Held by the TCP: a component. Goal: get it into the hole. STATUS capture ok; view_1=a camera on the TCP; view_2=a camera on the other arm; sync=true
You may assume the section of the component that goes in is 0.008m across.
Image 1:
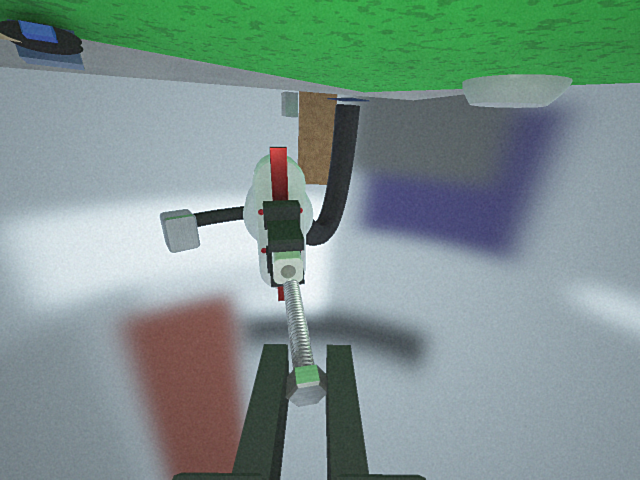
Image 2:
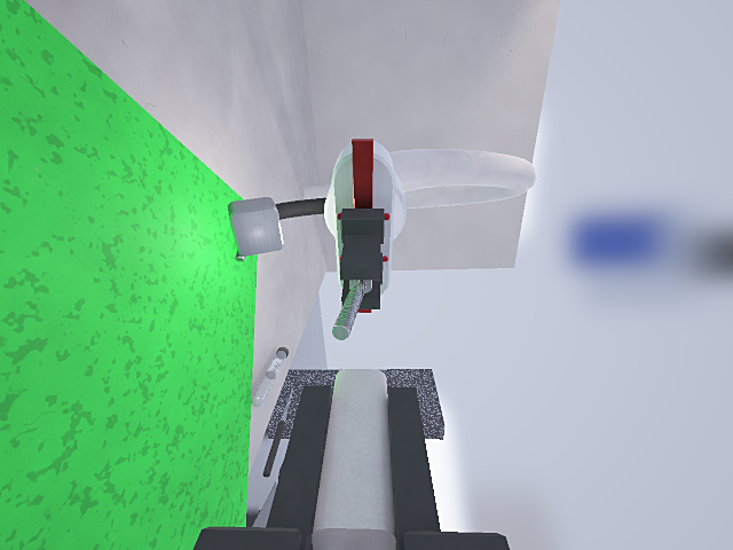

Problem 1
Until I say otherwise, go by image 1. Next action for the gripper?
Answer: Swing the component's tail end 8° to the near side, pivoting on its tip. Shift the component 10 mm to the far side. Then slide it straight in.
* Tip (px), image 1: [291, 284]
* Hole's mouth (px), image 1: [288, 271]
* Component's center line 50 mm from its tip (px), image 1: [306, 383]
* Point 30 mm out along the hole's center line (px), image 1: [293, 301]
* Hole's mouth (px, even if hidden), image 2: [361, 388]
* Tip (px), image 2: [340, 333]
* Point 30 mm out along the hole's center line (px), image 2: [363, 335]
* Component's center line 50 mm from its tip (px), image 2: [360, 282]
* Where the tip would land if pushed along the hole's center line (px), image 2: [332, 386]
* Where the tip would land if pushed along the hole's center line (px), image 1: [286, 257]
